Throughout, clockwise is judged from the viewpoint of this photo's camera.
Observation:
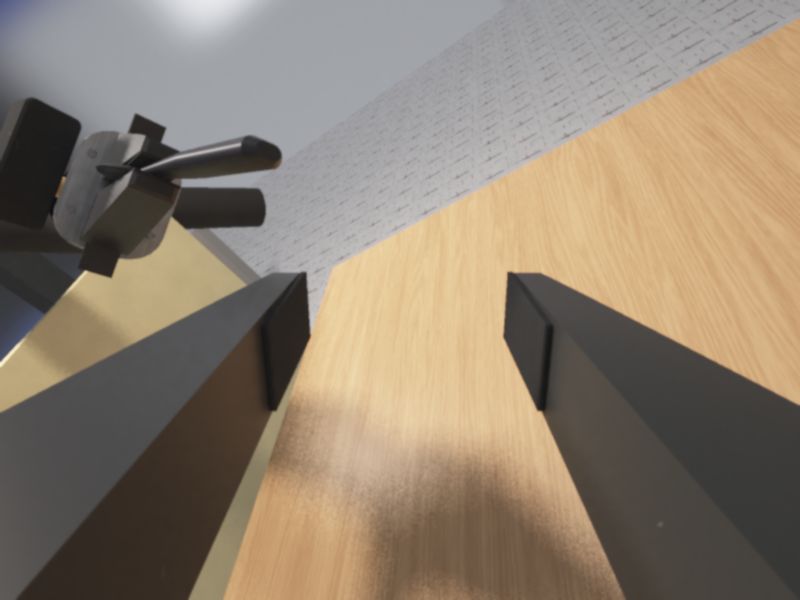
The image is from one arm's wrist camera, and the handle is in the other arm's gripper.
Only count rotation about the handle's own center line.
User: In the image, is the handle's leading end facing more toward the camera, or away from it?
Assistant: Toward
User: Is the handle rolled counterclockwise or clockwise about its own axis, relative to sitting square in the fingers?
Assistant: Counterclockwise
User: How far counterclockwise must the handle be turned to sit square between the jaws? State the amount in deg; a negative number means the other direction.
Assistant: -6
